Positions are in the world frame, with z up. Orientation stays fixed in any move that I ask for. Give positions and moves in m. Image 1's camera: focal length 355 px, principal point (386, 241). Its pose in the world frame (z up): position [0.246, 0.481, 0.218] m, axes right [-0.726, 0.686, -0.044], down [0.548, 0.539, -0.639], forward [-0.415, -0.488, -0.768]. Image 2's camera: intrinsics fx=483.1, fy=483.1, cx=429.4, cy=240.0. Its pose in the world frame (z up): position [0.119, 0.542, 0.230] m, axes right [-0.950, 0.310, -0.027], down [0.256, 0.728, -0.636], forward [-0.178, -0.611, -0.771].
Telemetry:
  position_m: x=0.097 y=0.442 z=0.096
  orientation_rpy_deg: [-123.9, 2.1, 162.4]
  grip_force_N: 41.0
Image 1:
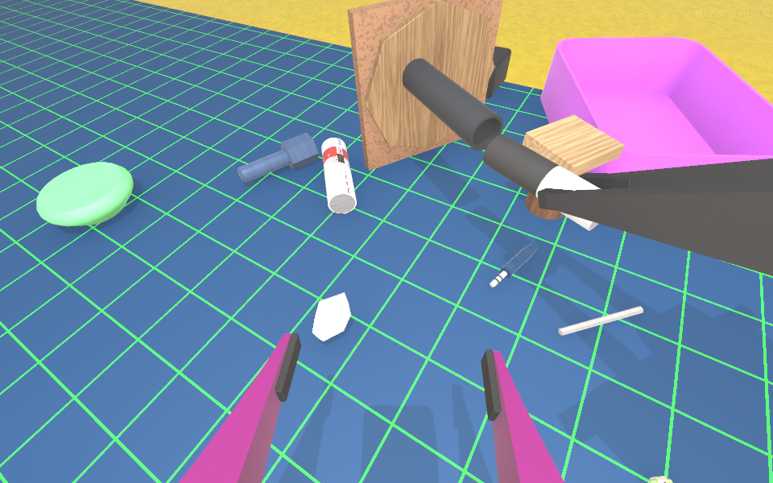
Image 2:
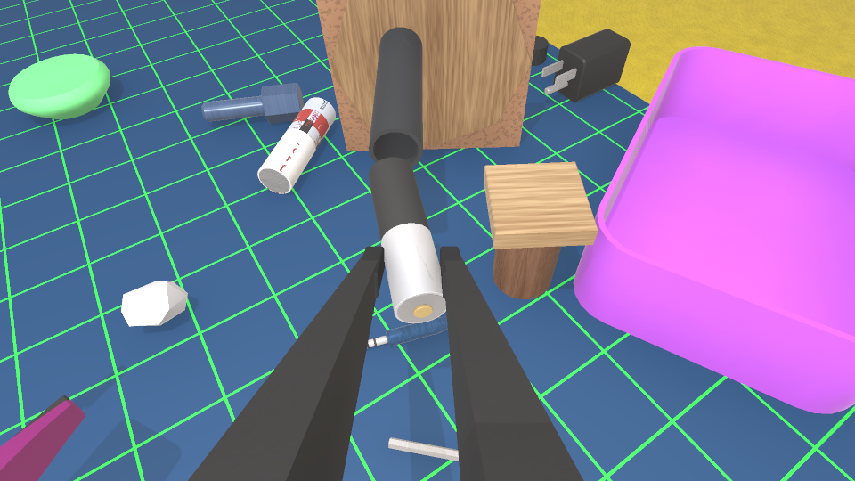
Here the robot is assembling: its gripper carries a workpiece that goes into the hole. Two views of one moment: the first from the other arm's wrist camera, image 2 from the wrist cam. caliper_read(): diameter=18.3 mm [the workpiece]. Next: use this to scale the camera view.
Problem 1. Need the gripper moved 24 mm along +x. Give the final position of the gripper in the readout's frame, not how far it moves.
x=0.121 y=0.442 z=0.096

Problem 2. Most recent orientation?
[-123.9, 2.1, 162.4]

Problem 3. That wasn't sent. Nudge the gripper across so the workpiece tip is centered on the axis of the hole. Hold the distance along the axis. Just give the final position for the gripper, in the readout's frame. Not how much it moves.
x=0.095 y=0.443 z=0.099
